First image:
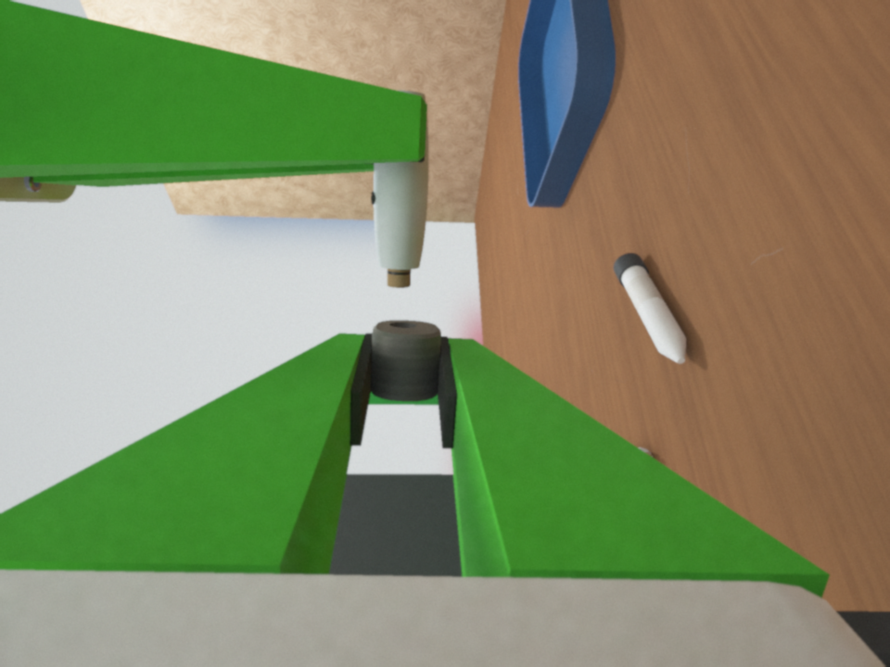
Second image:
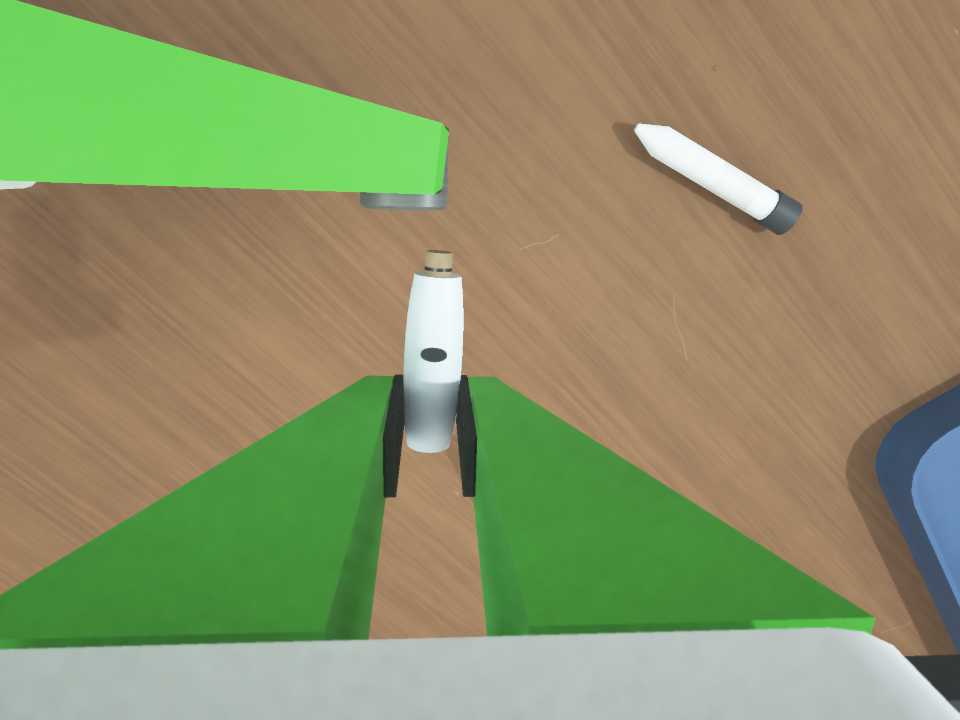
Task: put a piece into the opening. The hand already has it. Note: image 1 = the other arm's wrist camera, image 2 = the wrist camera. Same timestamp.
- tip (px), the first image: [398, 285]
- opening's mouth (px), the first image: [403, 325]
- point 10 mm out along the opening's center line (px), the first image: [404, 285]
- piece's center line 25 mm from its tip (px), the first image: [401, 184]
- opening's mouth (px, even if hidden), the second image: [413, 208]
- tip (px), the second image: [439, 251]
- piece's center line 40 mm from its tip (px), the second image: [429, 421]
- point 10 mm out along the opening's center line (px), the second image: [413, 255]
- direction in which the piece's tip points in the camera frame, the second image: [0.08, -0.96, -0.28]
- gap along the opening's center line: 9 mm
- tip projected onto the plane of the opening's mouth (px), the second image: [439, 209]
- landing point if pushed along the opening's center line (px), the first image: [397, 320]

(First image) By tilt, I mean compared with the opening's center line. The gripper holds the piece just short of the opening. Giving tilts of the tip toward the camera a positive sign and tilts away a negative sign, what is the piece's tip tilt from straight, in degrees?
-3°

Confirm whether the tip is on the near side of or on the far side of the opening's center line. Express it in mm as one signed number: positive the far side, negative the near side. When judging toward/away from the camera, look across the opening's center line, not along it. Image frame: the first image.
6

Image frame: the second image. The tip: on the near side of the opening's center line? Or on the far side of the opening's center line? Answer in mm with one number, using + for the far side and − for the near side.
-2
